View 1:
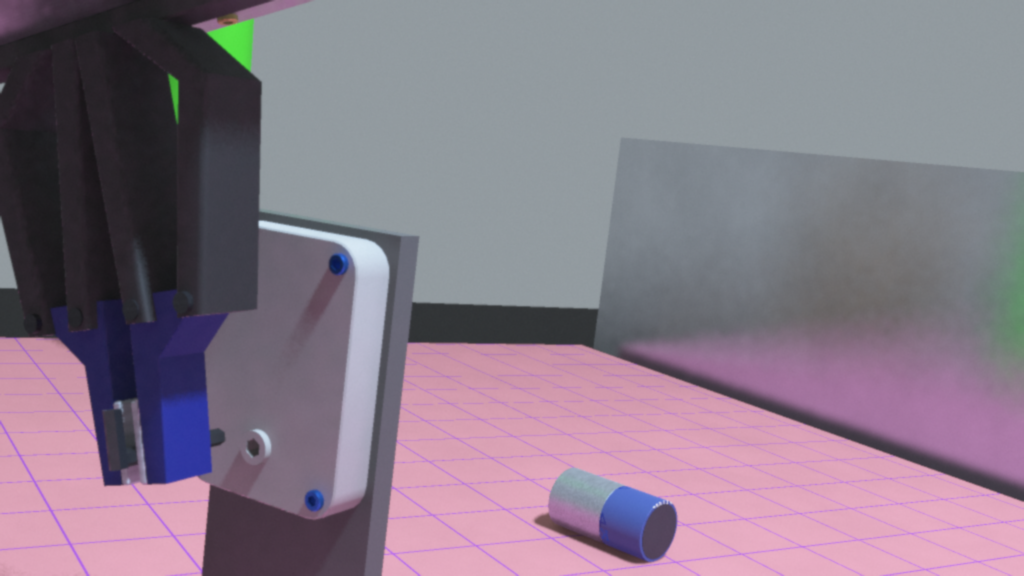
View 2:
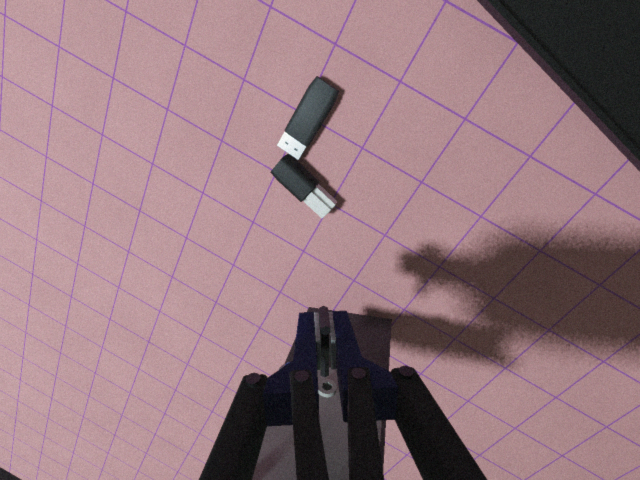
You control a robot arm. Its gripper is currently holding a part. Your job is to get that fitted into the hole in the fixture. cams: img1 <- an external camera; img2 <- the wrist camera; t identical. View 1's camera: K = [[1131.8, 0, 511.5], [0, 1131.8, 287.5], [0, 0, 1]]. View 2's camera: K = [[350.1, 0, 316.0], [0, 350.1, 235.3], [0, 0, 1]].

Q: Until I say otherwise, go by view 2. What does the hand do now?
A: Twist the part 15.5° clockwise, as seen from its tail end. Shift the part 1.2 mm right and 4.8 mm away from the camera. Then slide it straight in.

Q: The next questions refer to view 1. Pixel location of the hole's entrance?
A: [252, 447]

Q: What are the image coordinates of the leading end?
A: [220, 436]

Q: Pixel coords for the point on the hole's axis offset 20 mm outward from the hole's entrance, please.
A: [192, 461]

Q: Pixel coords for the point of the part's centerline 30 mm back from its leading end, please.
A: [122, 458]

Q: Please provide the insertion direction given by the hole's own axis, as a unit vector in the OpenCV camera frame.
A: [0.52, -0.04, 0.86]

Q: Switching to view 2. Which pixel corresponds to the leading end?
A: [324, 374]

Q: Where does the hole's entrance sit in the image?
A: [327, 386]

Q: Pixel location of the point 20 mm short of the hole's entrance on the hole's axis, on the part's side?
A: [328, 351]

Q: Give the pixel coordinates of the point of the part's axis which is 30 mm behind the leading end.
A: [323, 315]

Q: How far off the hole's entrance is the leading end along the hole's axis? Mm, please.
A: 12.0 mm

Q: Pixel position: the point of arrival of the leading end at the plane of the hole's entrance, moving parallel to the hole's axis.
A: [324, 394]

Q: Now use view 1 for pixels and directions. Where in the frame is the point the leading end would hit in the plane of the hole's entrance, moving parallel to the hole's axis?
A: [255, 429]
